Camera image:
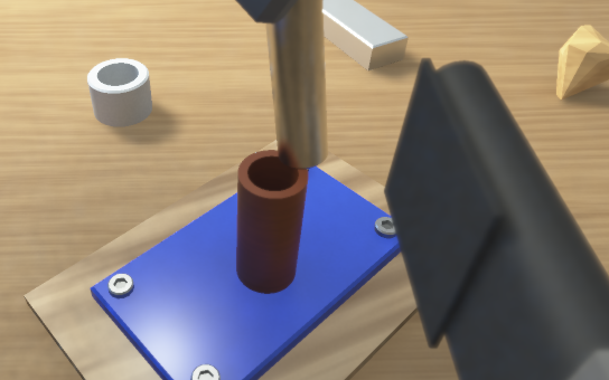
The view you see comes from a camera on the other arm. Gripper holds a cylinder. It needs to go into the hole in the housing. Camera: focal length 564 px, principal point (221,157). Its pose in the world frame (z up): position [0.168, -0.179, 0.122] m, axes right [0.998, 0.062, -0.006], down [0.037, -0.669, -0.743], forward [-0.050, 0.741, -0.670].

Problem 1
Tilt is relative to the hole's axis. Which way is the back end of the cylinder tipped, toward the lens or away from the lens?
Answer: Away from the lens
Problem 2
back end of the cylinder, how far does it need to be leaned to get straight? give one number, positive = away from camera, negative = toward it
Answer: -6°
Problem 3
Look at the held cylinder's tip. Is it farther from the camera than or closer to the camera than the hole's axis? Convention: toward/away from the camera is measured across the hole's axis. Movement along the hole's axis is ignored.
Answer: farther
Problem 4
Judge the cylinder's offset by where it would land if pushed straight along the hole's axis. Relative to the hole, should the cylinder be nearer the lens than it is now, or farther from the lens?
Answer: Nearer
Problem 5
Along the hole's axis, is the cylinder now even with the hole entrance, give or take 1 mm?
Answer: yes
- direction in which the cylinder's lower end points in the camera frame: [0.13, 0.82, 0.56]
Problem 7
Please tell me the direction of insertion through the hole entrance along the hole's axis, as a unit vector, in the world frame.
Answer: [0.00, 0.00, -1.00]
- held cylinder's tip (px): (303,158)
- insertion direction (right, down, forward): [0.01, 0.74, 0.67]
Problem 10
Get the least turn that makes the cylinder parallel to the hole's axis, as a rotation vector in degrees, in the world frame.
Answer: [7, 8, 0]
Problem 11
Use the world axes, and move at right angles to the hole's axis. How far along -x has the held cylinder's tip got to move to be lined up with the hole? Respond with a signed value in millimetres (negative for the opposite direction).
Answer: 6.3
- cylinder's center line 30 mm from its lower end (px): (294,23)
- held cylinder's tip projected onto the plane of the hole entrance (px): (302,161)
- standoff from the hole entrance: 0.9 mm
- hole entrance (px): (273,173)
